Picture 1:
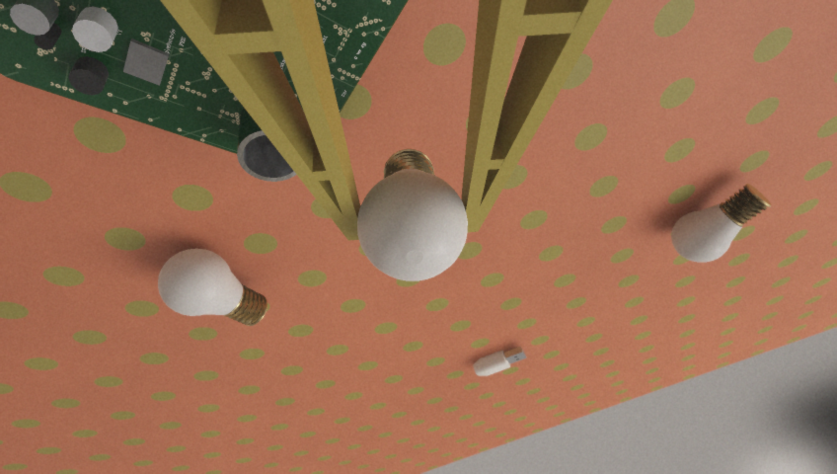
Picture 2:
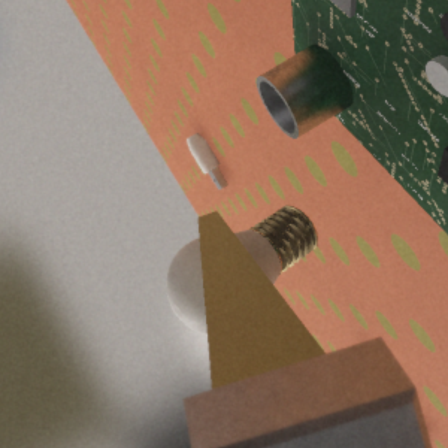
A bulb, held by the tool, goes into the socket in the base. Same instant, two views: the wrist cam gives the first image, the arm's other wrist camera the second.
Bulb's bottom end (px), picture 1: (408, 171)
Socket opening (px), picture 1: (272, 157)
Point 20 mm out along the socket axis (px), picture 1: (272, 211)
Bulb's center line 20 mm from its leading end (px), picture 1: (411, 205)
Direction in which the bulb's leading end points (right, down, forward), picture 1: [-0.05, -0.54, 0.84]
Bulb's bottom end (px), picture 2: (299, 227)
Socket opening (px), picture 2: (276, 107)
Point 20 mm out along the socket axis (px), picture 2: (205, 150)
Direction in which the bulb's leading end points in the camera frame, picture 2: [0.81, -0.44, 0.39]
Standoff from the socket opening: 5.9 mm
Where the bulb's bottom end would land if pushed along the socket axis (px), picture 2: (318, 215)
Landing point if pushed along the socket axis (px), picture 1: (404, 157)
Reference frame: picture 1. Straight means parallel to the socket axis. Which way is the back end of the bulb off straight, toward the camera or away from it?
Toward the camera, by 18.1°.
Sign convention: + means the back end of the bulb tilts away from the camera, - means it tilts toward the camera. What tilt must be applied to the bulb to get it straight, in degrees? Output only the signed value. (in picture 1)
+18.1
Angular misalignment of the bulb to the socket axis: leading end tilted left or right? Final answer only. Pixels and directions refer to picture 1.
Right
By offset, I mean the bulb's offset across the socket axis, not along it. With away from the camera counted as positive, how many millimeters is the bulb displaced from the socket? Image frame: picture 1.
5.7 mm
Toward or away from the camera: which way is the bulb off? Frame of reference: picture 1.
Away from the camera
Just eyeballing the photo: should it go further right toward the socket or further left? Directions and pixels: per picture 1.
It should go further left.
